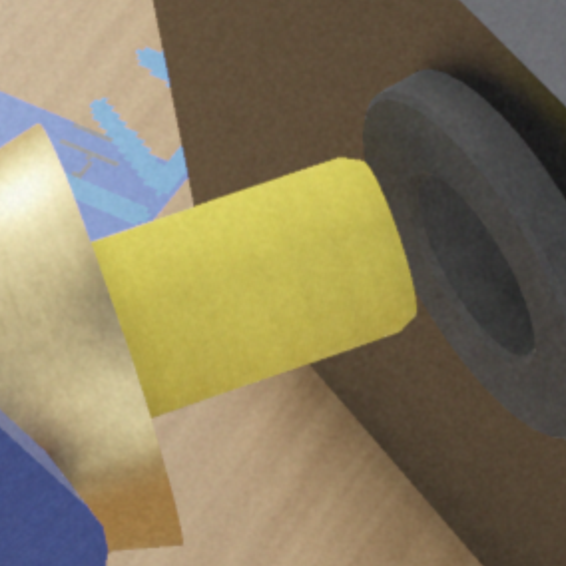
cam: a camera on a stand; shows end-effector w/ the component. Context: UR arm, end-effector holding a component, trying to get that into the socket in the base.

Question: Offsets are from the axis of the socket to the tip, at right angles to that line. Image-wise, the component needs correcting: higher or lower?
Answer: Lower
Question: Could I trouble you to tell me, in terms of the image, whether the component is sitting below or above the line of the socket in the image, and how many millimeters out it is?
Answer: Above, 4.2 mm
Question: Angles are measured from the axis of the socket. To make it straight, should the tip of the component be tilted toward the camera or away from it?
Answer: The tip should be tilted 9° away from the camera.
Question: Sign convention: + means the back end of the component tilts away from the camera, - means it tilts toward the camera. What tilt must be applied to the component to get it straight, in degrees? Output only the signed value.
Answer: -9
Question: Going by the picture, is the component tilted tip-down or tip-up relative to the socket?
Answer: tip-down
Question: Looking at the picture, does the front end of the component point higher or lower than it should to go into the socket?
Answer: lower
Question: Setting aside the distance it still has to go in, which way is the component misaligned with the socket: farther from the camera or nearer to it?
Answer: Nearer
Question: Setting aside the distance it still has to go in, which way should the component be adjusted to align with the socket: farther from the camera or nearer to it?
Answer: Farther
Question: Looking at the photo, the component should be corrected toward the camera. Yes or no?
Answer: No
